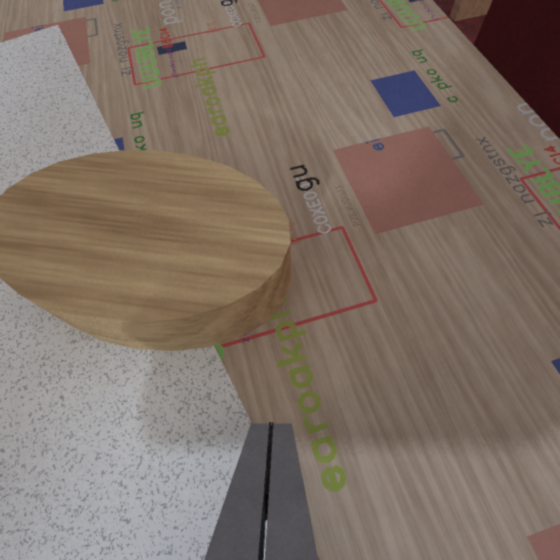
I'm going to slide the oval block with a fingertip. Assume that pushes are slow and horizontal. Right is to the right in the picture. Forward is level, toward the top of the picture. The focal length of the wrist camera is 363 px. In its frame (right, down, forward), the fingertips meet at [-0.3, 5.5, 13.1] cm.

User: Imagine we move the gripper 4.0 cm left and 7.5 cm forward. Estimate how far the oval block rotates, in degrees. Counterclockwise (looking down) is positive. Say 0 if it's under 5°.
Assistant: 9
